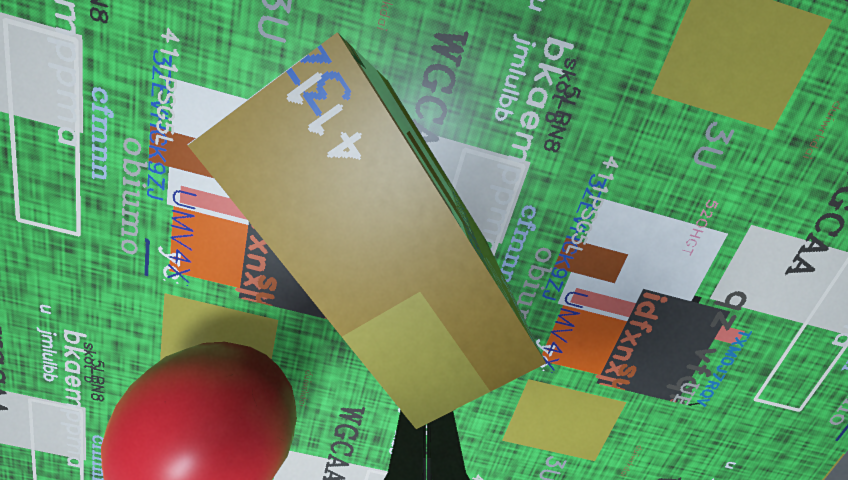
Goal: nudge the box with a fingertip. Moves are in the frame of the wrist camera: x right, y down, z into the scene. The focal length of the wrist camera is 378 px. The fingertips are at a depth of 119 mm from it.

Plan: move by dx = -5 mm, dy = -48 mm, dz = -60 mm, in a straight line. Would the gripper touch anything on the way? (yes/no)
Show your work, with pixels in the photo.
Path of the gripper's tip: (426, 427) to (398, 312)
Height above the table: 56 mm to 98 mm
After 22 mm, a finger hits the box at (417, 381).
Answer: yes

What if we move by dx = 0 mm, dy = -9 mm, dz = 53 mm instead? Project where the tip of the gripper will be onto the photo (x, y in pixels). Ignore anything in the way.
(425, 349)

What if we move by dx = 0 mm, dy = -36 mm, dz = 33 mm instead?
(426, 297)

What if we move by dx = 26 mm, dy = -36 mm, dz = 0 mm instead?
(509, 314)
